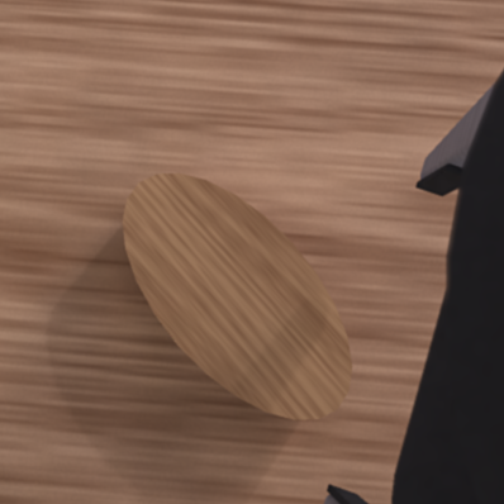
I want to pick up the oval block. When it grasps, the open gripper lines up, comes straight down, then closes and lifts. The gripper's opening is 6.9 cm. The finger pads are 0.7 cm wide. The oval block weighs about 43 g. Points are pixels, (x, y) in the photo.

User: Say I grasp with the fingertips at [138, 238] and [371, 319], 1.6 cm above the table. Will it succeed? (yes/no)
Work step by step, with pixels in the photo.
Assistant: Way in: a finger hits the oval block at [139, 222].
Answer: no
